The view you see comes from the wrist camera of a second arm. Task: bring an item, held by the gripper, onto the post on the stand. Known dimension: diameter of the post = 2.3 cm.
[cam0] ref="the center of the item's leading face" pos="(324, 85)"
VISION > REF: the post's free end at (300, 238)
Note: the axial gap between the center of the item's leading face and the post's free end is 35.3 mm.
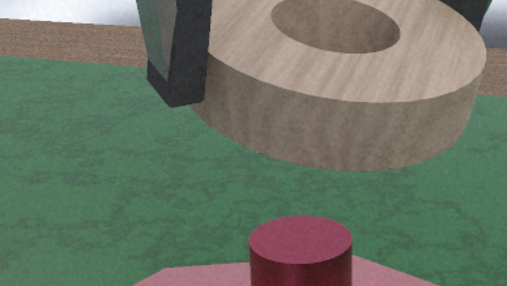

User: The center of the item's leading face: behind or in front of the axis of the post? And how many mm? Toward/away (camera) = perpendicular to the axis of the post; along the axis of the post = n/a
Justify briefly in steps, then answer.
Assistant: Bottom at (324, 85), post at (300, 238)
Gap along the axis ≈ 35.3 mm
Pushed straight on, it lands at (326, 237)
Its miss has a component of 0.0 px away from the viewer
Scale that way ≈ 2.09 px/mm
Offset = 0.0 / 2.09 = 0.0 mm
=> 0.0 mm
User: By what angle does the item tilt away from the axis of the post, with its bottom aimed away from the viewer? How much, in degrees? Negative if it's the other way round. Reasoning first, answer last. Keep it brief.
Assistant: If it were straight, the item would be seen about 74° from end-on
It's seen about 61° from end-on
Its back end leans 74 - 61 = 13° toward the viewer, so its bottom points away from the viewer
=> 13
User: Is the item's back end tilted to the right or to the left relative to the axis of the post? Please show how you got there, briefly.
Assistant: Bottom at (324, 85)
10 mm back along its center line: (332, 42)
If it were straight, that would be at (324, 38)
The difference has a component of 7.6 px to the right
At about 4.92 px/mm, that's 7.6 / 4.92 = 1.5 mm
Its back end leans asin(1.5 / 10) = 9° that way, so its bottom points to the left
=> right
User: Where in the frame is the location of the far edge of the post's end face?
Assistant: (301, 215)
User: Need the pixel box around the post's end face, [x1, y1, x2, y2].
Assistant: [248, 215, 352, 263]
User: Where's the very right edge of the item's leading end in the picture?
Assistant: (465, 102)
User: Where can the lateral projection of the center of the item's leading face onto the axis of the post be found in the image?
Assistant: (297, 85)
